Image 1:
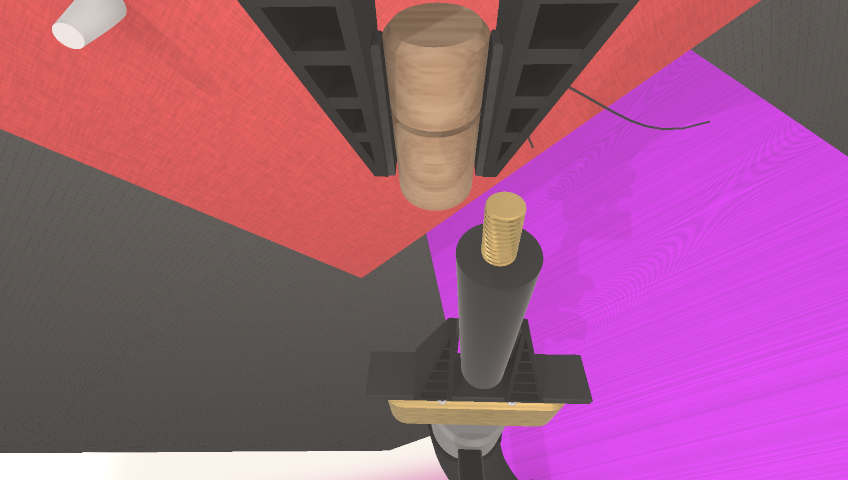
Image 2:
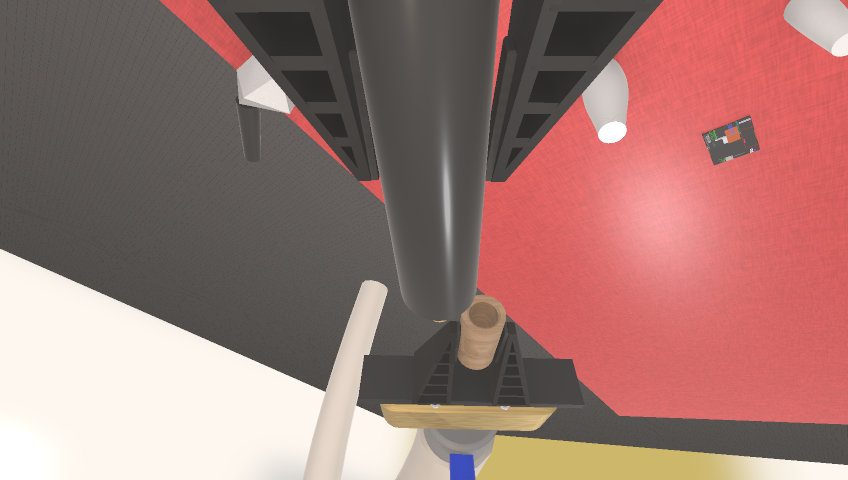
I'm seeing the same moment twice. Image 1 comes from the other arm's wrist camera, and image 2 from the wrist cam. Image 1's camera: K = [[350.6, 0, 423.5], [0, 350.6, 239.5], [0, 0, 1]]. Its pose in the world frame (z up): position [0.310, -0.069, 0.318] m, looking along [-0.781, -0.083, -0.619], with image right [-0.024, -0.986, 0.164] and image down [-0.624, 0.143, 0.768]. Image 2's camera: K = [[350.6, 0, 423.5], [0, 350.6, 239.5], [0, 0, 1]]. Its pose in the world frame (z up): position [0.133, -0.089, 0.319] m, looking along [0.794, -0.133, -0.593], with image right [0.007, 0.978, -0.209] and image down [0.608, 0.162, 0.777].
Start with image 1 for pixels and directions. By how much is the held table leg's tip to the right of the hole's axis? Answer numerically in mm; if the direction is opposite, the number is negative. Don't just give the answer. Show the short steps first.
Leading end at (505, 204), hole at (435, 182)
Gap along the axis ≈ 5.4 mm
Pushed straight in, it lands at (509, 189)
Its miss has a component of 74.0 px to the right
Scale that way ≈ 4.38 px/mm
Offset = 74.0 / 4.38 = 16.9 mm
Answer: 16.9

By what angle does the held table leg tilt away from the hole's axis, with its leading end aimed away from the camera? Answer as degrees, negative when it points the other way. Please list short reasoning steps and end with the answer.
Leading end at (505, 204)
50 mm back along its center line: (490, 308)
If it were straight, that would be at (482, 294)
The difference has a component of 12.9 px nearer to the camera
At about 2.6 px/mm, that's 12.9 / 2.6 = 5.0 mm
Its tail end leans asin(5.0 / 50) = 6° that way, so its leading end points further from the camera
Answer: 6

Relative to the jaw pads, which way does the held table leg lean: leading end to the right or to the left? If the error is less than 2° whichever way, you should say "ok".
left
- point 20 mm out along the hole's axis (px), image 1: (435, 232)
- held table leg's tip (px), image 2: (439, 309)
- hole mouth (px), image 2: (483, 313)
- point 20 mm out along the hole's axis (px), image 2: (491, 282)
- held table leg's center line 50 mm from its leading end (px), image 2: (435, 224)
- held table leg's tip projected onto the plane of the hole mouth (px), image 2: (439, 317)

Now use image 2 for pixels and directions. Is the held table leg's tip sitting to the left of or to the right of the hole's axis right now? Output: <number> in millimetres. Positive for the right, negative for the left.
-16.2
